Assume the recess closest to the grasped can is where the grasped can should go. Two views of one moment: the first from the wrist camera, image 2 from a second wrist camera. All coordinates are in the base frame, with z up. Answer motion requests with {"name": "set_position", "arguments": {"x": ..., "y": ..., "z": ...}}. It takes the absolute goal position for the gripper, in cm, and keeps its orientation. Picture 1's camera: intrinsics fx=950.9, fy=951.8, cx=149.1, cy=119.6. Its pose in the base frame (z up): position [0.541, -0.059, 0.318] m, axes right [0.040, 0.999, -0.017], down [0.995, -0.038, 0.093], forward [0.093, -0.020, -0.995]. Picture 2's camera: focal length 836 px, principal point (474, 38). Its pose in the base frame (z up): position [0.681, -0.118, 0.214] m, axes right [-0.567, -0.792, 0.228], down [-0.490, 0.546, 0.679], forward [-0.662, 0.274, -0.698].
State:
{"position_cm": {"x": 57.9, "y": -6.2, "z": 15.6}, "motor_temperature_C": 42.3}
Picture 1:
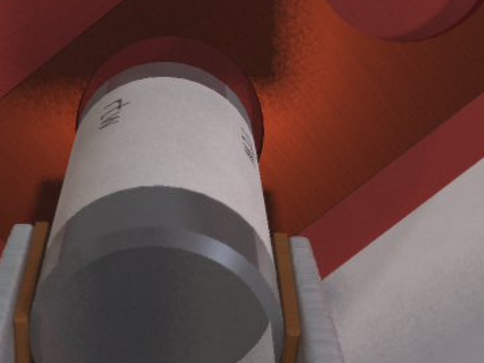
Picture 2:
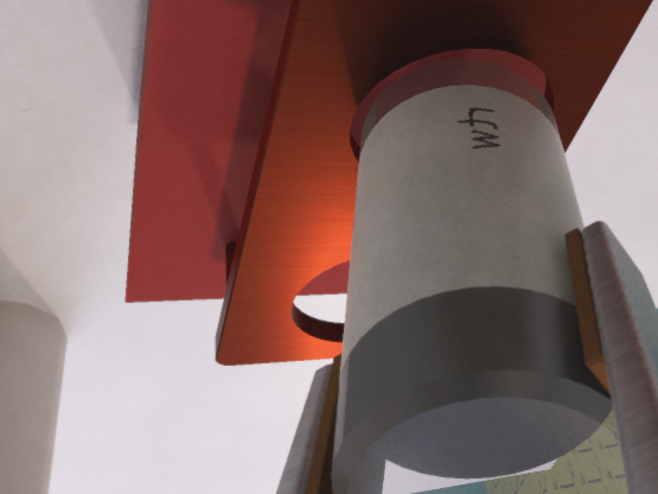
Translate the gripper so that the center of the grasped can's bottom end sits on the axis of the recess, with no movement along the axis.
{"name": "set_position", "arguments": {"x": 57.7, "y": -6.1, "z": 15.6}}
